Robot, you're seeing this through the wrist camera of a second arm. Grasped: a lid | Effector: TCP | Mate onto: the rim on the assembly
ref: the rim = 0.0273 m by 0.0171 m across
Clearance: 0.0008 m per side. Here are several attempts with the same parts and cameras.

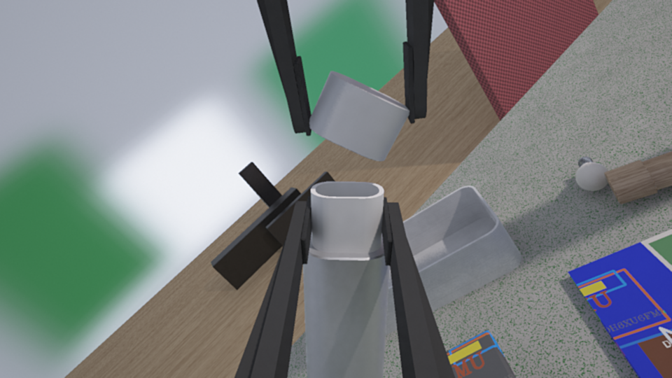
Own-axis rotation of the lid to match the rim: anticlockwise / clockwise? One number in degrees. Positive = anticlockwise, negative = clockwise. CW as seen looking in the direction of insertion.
0
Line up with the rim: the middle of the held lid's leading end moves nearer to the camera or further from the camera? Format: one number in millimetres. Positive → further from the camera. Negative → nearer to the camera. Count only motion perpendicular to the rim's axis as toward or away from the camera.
-7.3
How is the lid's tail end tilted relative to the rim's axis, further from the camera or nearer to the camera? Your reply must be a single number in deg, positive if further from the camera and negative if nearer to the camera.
-1
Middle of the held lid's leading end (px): [346, 141]
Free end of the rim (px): [347, 189]

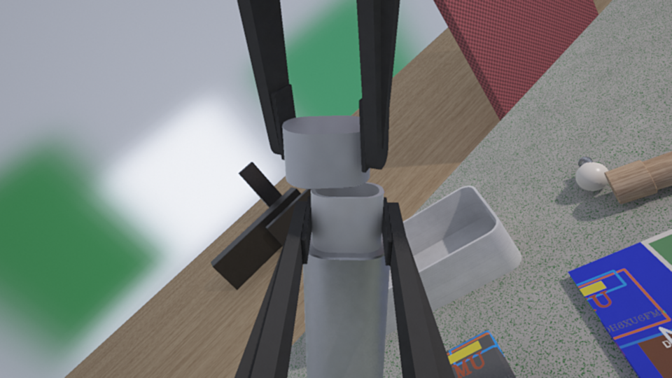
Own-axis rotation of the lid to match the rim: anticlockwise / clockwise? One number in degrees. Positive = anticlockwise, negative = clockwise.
-8
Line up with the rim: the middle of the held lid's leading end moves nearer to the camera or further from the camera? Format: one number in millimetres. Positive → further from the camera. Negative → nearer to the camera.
-4.3
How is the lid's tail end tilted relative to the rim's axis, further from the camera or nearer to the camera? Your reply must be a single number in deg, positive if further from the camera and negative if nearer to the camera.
-6
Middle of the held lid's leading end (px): [327, 176]
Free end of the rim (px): [347, 189]

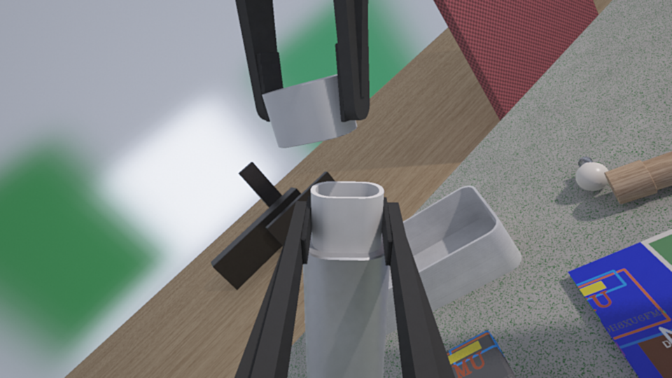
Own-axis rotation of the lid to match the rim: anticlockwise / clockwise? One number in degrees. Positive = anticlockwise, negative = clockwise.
15
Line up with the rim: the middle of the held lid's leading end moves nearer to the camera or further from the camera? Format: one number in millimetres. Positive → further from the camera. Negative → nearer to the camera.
-12.3
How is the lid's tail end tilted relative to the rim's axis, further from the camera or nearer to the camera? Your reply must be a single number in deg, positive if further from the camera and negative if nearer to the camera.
3
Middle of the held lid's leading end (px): [317, 136]
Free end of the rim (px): [347, 189]

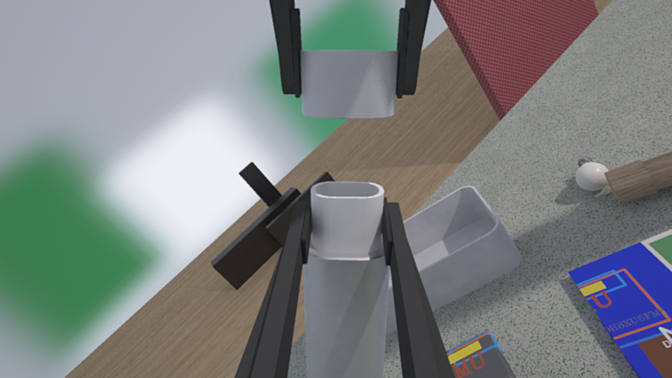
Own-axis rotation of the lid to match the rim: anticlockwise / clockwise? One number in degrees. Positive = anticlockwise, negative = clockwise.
0
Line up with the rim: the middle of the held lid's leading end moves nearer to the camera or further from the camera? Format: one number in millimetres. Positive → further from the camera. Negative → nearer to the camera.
0.0
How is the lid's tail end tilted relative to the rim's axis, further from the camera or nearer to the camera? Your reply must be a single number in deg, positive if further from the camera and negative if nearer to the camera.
0
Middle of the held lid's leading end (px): [348, 113]
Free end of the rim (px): [347, 189]

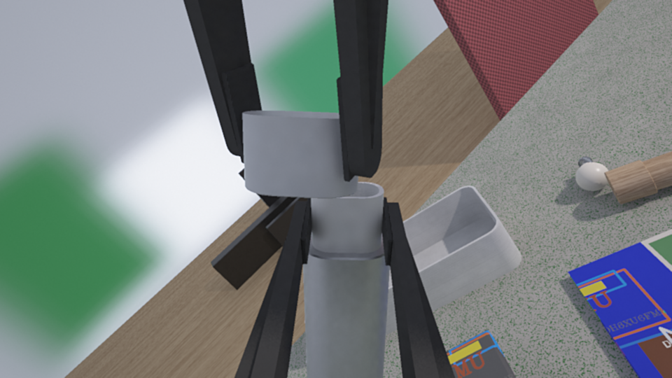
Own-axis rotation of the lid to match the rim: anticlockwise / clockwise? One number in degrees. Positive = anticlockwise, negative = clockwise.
2
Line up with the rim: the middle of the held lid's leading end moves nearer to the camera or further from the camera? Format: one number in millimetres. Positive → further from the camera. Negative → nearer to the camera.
30.7
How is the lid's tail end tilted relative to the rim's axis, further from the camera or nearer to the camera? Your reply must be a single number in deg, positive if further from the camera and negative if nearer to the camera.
6
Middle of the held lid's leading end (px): [302, 186]
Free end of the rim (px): [347, 189]
